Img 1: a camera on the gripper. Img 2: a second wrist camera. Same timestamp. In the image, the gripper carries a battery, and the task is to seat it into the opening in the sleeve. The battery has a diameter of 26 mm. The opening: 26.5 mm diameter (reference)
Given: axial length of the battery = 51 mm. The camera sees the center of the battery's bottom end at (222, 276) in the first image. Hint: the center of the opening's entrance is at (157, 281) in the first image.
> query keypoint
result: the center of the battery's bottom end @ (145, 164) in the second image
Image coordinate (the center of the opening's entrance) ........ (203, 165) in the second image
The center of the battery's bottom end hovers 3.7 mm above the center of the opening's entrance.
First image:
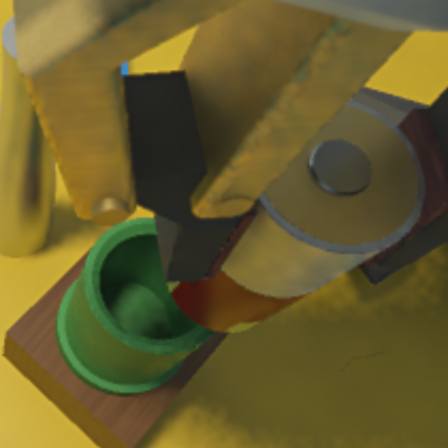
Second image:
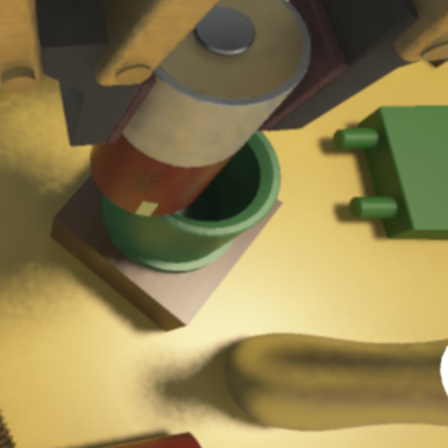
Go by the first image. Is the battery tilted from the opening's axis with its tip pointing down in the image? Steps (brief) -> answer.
Tip at (222, 276)
50 mm back along its center line: (337, 170)
If it were straight, that would be at (349, 150)
The difference has a component of 20.0 px down in the image
At about 5.95 px/mm, that's 20.0 / 5.95 = 3.4 mm
Its upper end leans asin(3.4 / 50) = 4° that way, so its tip points up in the image
=> no
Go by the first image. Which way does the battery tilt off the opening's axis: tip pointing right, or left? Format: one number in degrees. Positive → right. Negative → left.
3
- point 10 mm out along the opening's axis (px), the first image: (170, 264)
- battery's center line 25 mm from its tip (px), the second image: (176, 112)
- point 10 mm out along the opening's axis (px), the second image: (216, 150)
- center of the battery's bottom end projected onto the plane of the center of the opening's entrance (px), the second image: (142, 169)
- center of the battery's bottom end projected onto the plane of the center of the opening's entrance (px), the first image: (216, 282)
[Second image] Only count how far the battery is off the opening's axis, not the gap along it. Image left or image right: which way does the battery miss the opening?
Image left
